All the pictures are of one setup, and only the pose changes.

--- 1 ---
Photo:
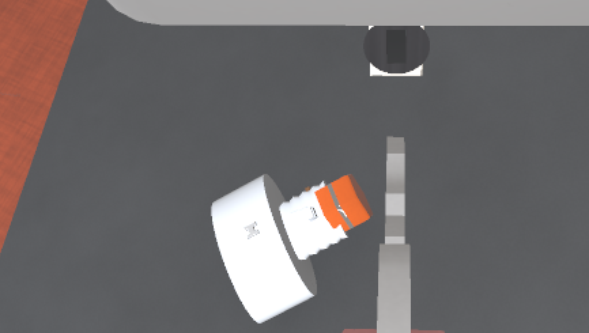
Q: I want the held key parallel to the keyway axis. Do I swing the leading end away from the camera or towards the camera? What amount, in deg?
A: 0°
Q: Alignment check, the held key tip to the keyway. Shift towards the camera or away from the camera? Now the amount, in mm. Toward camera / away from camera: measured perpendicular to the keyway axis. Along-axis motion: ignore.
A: 0.0 mm
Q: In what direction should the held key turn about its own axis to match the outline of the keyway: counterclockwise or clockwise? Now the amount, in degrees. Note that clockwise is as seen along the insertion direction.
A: 0°
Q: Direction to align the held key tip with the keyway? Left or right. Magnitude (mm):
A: 0.0 mm

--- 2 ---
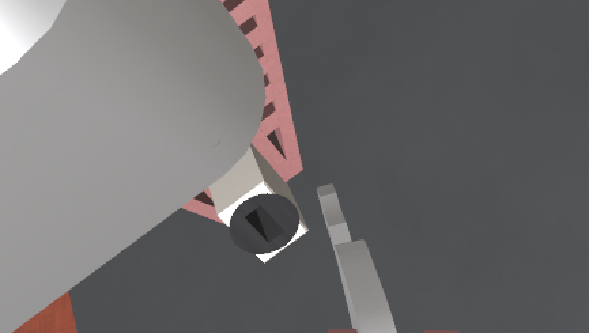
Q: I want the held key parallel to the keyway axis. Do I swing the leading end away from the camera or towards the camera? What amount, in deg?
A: 2° towards
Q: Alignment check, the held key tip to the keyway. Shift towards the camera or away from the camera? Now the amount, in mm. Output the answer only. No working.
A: 3.6 mm away
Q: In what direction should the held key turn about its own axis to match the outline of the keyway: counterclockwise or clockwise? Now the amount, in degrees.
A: 23° counterclockwise
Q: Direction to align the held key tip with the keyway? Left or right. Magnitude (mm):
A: 11.9 mm left

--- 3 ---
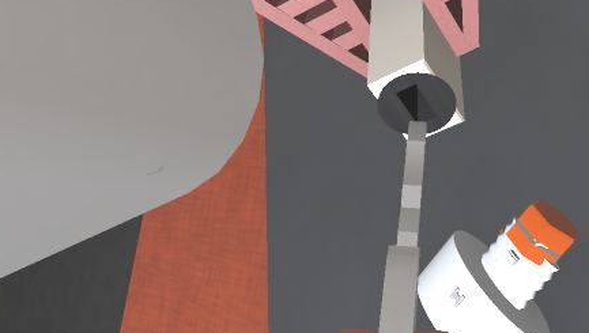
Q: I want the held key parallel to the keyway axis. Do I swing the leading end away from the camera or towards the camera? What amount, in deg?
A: 5° away
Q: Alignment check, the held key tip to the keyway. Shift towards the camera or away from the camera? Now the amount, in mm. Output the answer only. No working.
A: 3.6 mm towards
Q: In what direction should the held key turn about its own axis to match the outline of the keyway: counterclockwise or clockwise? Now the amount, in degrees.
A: 30° counterclockwise
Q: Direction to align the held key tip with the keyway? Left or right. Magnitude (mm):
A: 0.1 mm left

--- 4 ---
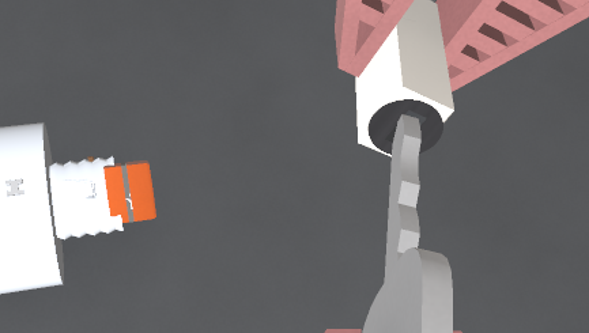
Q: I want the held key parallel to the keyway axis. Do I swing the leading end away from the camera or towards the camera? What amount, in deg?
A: 4° away
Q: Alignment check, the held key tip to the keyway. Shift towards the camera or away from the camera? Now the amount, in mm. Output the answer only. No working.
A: 4.1 mm away
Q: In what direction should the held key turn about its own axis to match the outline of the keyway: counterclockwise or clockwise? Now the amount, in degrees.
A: 13° clockwise
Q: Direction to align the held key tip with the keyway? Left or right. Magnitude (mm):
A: 0.5 mm left

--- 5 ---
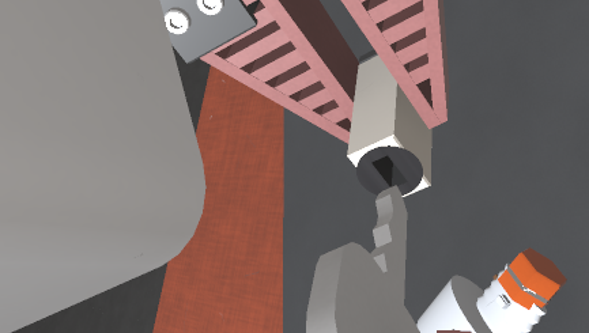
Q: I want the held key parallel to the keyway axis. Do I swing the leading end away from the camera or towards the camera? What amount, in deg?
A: 12° towards
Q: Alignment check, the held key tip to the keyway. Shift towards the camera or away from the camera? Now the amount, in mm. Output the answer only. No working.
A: 5.2 mm away
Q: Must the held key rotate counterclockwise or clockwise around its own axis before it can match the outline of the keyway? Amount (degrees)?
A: 3° counterclockwise
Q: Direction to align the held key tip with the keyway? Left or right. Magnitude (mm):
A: 0.6 mm left

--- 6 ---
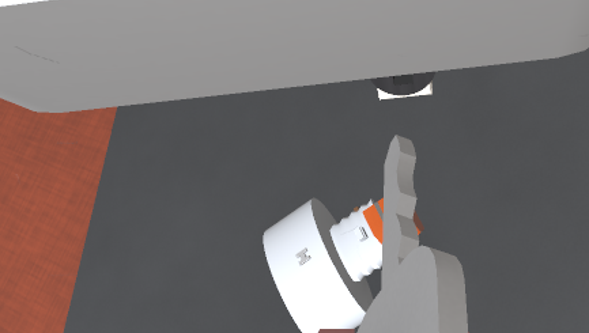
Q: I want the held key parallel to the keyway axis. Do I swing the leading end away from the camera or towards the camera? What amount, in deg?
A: 0°
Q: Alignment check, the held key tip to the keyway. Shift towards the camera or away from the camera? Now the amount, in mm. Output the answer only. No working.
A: 0.0 mm
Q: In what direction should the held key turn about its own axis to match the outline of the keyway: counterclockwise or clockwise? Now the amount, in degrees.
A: 33° counterclockwise
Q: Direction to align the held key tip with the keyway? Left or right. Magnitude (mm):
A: 0.1 mm right

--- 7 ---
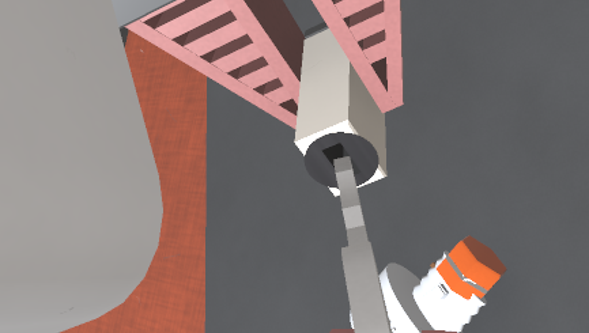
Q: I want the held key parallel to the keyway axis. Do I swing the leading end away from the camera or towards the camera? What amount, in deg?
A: 5° towards
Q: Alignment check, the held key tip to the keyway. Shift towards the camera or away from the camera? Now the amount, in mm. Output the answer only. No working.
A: 0.1 mm away
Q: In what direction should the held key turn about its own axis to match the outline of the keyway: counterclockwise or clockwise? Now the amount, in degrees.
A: 18° counterclockwise
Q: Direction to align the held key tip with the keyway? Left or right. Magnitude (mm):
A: 0.2 mm left

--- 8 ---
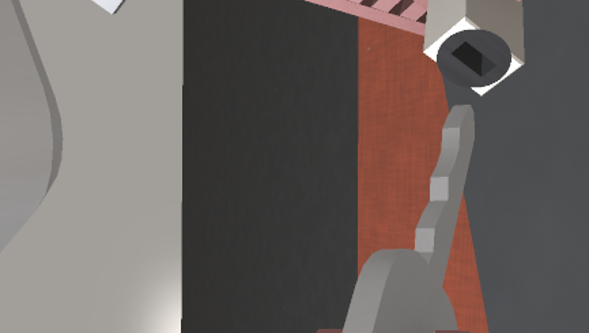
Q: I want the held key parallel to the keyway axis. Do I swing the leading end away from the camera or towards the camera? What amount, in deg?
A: 7° away
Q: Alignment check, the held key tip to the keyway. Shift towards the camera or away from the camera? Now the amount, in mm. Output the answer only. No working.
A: 2.1 mm away
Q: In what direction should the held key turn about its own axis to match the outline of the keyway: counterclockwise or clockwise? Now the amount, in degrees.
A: 29° counterclockwise
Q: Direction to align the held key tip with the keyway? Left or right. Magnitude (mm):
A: 1.3 mm right
